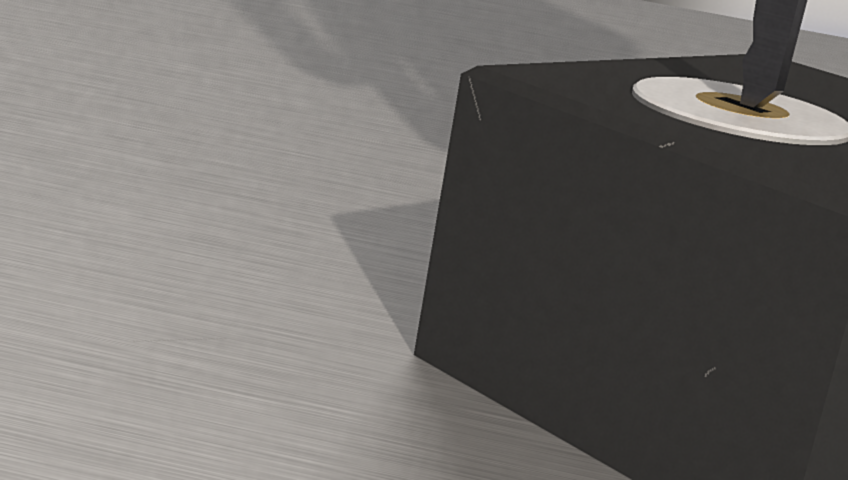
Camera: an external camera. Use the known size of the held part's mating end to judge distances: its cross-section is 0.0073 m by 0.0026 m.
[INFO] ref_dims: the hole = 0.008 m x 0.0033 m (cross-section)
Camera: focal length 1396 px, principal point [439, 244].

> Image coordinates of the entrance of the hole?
[742, 104]
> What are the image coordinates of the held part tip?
[751, 105]
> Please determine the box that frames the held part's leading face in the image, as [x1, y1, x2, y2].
[739, 103, 762, 107]
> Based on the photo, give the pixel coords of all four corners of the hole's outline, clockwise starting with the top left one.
[712, 97], [725, 96], [772, 112], [759, 113]
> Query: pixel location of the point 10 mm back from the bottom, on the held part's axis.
[769, 35]
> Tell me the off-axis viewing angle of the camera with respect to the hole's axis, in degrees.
79°
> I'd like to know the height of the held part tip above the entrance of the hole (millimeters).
0.2 mm
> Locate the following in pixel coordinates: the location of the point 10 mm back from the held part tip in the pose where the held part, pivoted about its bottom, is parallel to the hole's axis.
[767, 35]
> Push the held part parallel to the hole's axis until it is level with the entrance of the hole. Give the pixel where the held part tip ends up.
[750, 106]
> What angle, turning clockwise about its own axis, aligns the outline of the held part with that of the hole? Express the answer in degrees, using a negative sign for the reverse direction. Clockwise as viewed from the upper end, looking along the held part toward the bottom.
3
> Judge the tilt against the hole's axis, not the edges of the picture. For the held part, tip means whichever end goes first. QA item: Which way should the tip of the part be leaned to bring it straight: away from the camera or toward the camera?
The tip should be leaned 3° away from the camera.
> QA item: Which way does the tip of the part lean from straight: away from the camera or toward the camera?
The tip leans 3° toward the camera.
